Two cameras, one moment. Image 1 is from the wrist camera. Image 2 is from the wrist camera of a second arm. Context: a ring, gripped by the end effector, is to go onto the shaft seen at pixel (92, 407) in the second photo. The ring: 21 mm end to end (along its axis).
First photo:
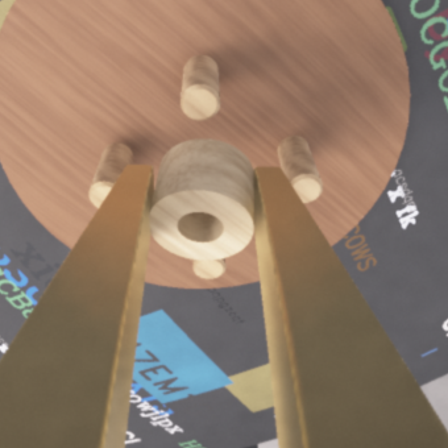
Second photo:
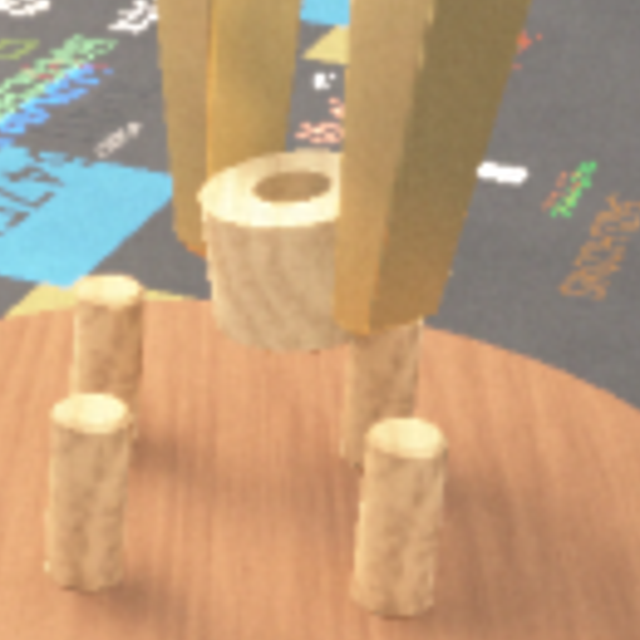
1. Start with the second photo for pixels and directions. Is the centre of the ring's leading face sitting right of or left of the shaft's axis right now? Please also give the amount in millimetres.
31.1 mm right
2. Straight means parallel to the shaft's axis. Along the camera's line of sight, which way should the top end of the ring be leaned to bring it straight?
Away from the camera
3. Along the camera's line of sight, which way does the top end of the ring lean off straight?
Toward the camera
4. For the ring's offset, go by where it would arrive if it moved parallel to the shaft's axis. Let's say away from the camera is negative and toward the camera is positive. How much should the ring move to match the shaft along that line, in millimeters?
+30.5 mm
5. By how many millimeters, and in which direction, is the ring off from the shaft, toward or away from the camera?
30.5 mm away from the camera
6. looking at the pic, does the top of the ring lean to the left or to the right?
left
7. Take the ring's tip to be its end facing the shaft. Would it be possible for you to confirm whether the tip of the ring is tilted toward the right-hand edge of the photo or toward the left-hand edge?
It is tilted toward the right-hand edge.
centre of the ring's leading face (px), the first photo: (206, 175)
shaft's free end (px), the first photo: (209, 269)
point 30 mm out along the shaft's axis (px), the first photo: (210, 333)
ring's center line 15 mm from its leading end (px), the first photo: (202, 211)
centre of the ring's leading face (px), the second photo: (305, 310)
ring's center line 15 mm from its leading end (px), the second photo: (296, 224)
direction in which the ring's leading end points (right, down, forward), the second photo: [0.14, 0.92, 0.36]
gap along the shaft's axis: 5.0 mm
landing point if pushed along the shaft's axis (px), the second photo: (303, 339)
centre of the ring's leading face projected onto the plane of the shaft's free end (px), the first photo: (206, 166)
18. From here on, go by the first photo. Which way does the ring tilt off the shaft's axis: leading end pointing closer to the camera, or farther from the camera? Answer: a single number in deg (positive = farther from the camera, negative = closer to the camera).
-9.8
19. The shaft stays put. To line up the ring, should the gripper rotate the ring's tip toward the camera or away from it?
Rotate the tip 9.8° away from the camera.
